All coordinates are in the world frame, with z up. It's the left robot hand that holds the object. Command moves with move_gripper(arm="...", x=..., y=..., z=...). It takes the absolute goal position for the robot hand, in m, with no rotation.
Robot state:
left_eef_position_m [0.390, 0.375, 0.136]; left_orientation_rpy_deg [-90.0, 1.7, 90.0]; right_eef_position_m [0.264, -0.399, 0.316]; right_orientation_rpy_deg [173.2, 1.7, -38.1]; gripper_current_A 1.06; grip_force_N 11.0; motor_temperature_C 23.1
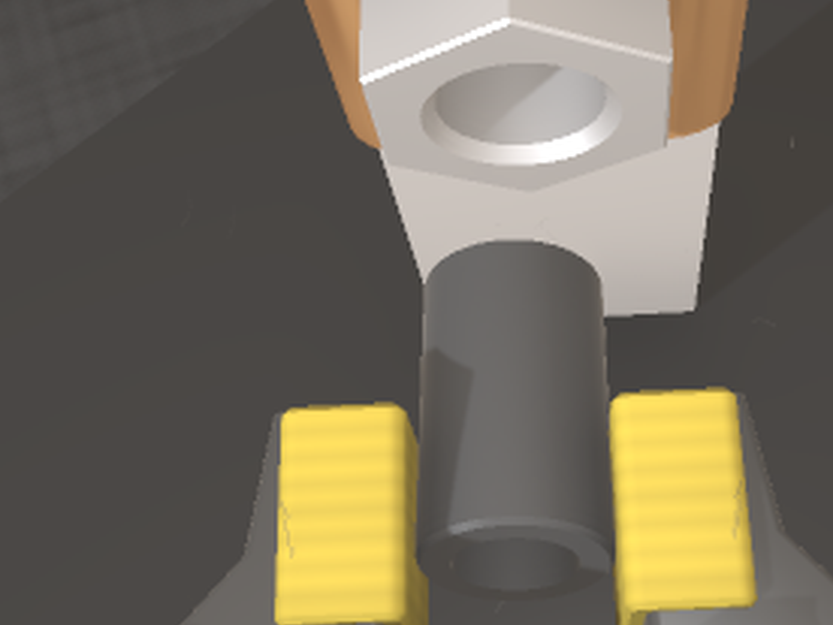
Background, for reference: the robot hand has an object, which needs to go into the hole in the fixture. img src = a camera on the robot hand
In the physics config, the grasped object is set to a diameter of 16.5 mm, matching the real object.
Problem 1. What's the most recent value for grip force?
11.0 N
